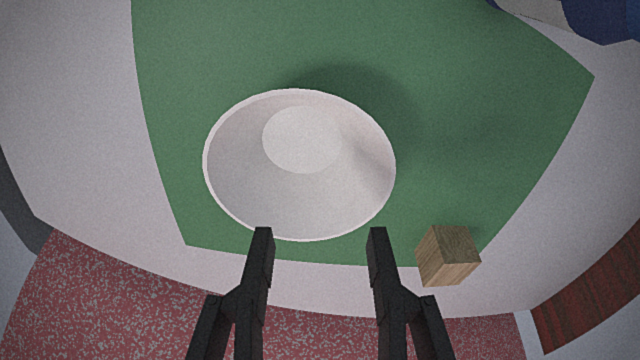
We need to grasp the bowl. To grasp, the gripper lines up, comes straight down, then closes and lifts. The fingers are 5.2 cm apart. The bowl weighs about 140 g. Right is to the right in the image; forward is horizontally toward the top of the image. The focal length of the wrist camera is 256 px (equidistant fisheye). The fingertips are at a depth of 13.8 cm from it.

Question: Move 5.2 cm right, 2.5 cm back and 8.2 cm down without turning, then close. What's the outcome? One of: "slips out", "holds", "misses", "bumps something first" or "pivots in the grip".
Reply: pivots in the grip

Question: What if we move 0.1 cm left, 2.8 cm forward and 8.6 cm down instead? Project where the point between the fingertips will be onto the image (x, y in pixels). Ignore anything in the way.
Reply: (319, 117)

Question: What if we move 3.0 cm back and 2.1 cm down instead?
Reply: (320, 240)

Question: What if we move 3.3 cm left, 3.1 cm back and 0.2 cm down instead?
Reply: (270, 262)

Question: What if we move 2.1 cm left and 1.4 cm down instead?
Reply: (285, 219)

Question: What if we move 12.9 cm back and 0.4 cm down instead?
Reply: (320, 311)

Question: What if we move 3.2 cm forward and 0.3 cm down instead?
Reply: (320, 192)

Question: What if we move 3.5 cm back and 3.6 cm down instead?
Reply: (320, 227)

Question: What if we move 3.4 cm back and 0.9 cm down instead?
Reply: (320, 257)
